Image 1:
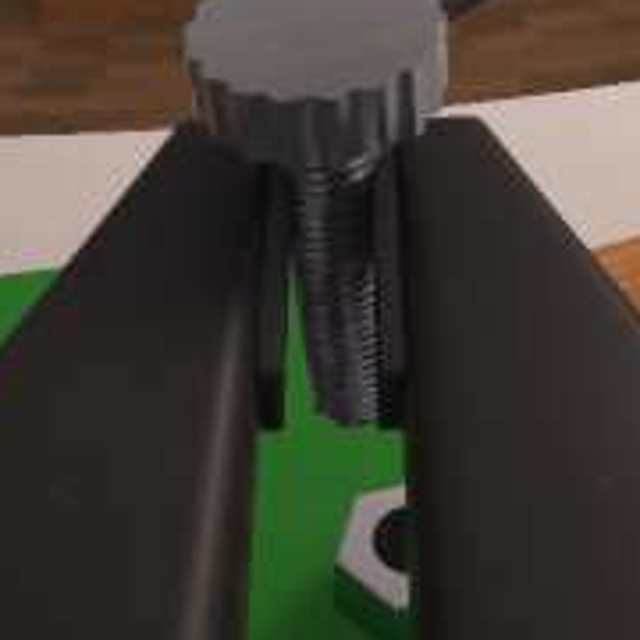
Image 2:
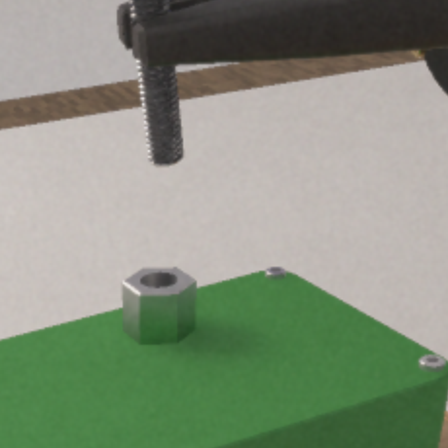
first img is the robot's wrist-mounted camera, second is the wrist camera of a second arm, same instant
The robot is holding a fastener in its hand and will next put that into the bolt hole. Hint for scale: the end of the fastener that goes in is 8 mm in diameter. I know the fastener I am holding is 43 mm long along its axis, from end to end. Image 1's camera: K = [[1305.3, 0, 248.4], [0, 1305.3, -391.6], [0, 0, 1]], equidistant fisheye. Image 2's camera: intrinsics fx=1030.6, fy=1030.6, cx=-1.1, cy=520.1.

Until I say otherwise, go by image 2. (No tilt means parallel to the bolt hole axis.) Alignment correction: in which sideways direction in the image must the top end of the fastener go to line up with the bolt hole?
Right
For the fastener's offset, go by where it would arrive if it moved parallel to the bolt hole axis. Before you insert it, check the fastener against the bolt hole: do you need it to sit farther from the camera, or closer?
Farther
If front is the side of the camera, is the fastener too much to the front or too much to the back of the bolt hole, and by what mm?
Too much to the front, 7.5 mm.
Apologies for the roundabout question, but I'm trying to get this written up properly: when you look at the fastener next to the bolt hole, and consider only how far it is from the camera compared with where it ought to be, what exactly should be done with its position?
Move it farther from the camera
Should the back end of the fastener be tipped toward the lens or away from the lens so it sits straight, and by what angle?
Away from the lens, 7°
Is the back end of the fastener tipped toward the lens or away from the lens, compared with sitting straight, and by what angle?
Toward the lens, 7°
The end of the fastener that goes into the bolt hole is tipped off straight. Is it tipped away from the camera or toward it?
away
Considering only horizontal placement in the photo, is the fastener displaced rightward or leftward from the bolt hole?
It's displaced rightward.
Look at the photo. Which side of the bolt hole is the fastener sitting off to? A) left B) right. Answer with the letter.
B
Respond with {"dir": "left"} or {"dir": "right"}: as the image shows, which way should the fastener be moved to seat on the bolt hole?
{"dir": "left"}
